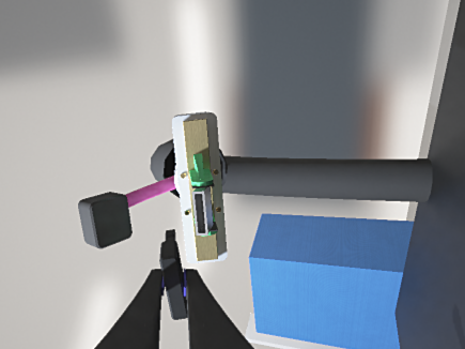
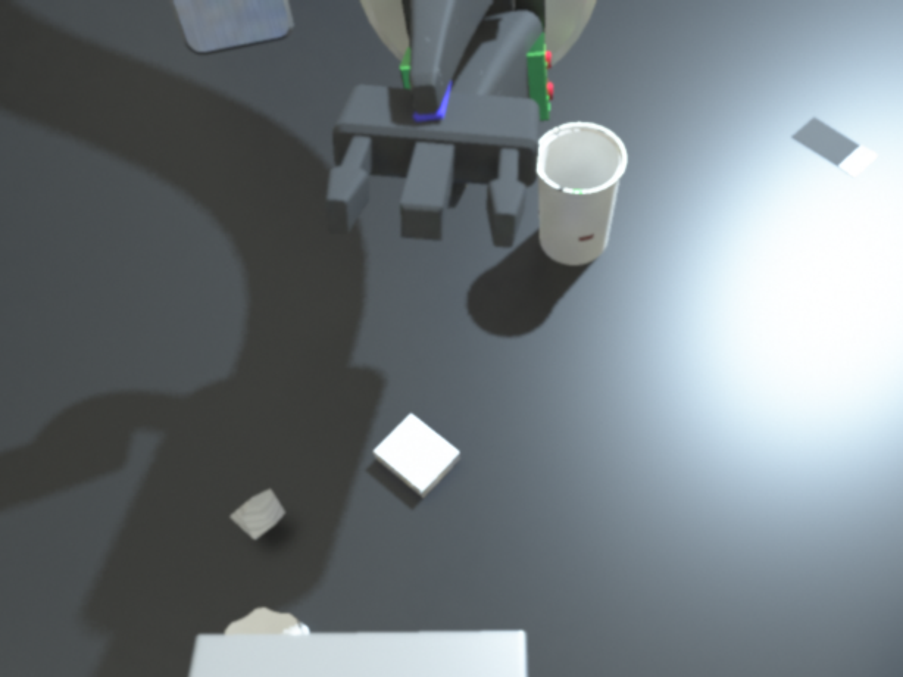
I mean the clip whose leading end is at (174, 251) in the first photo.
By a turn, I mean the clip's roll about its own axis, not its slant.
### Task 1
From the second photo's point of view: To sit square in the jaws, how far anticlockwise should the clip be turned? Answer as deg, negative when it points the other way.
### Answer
10
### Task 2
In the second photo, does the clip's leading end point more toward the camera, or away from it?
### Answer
toward
